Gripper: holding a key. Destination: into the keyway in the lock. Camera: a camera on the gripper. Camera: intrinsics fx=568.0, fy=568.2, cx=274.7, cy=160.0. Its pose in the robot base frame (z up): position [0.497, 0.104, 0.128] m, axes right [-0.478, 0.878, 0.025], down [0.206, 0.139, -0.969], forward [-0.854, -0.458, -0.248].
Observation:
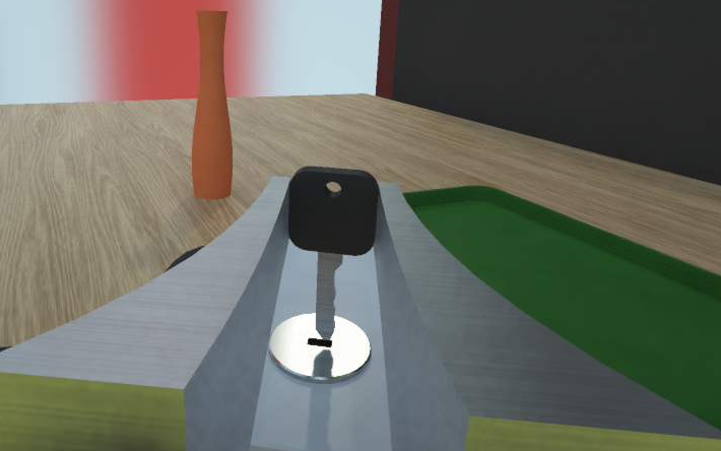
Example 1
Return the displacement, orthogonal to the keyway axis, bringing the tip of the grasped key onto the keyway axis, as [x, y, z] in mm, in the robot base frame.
[0.1, -2.0, 0.1]
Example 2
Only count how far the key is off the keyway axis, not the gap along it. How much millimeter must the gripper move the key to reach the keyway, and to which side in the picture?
1.9 mm to the left
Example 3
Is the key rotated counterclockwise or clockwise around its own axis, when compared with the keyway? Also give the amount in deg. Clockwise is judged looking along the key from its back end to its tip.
clockwise, 1 degree
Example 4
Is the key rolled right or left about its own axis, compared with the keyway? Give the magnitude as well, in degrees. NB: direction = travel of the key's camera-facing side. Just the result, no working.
left, 1 degree
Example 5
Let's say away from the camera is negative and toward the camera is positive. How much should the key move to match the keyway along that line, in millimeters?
-0.7 mm
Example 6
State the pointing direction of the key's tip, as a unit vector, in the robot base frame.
[-0.09, -0.03, -1.00]
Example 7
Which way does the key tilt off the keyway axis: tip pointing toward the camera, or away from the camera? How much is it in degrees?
0 degrees
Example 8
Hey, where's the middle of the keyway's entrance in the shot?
[319, 342]
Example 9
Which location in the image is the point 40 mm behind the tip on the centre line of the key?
[333, 198]
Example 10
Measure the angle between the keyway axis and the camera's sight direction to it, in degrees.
53 degrees
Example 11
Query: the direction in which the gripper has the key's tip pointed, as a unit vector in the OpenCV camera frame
[-0.01, 0.94, 0.34]
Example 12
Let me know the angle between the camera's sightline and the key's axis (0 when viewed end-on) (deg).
53 degrees
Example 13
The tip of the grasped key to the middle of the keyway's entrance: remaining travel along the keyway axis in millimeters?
2.6 mm
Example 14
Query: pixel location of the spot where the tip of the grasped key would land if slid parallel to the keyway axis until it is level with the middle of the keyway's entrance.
[326, 344]
